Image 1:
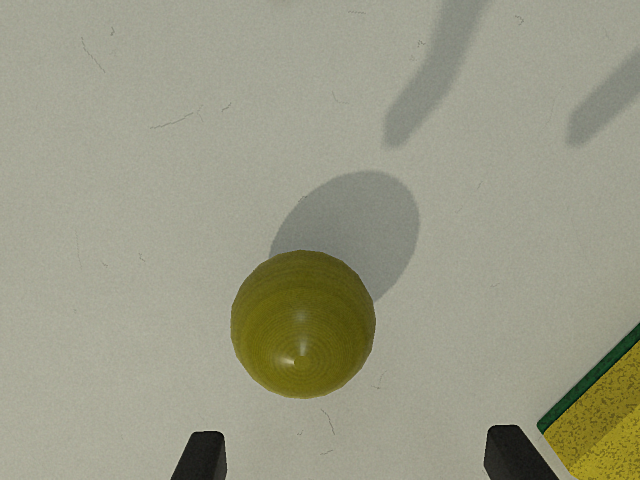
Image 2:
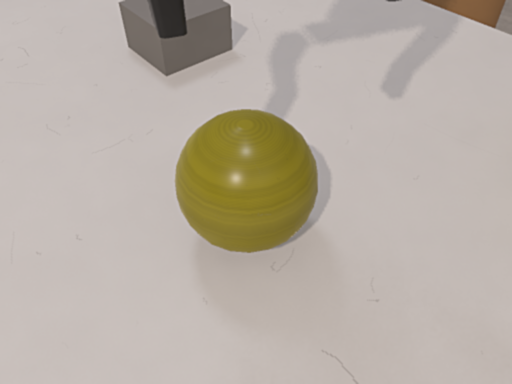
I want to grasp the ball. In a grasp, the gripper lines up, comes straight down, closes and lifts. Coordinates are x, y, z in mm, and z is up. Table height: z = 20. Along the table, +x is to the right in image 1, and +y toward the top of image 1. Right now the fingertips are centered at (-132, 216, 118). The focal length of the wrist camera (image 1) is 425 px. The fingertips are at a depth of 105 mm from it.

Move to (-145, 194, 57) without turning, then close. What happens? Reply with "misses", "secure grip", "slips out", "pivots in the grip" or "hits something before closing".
slips out

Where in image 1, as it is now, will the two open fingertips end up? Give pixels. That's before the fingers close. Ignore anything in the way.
(224, 380) and (385, 377)
